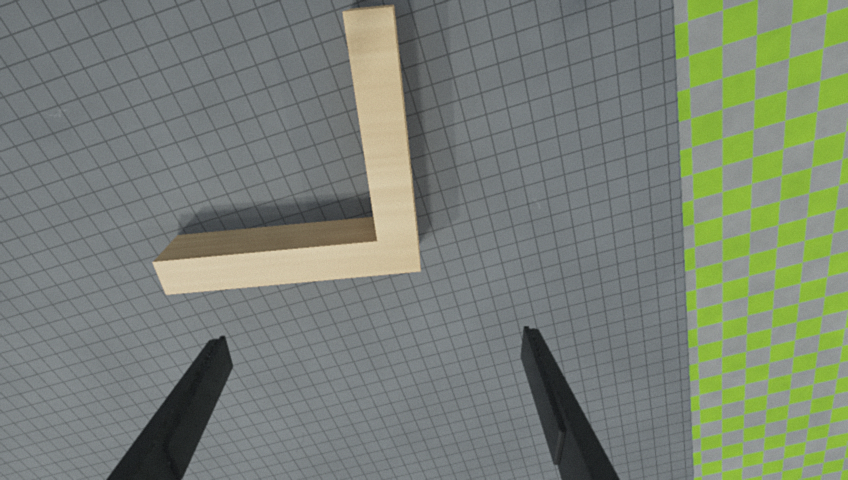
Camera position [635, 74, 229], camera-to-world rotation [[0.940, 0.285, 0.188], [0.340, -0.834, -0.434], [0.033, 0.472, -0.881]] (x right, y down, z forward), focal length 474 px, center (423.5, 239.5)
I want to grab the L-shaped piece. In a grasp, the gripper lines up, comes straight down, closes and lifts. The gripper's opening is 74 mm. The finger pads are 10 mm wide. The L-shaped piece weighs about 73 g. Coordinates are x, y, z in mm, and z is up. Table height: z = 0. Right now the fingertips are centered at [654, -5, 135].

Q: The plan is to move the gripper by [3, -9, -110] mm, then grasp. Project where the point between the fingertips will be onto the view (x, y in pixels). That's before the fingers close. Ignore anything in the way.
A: [389, 204]

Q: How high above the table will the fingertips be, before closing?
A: 24 mm

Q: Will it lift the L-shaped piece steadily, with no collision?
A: Yes
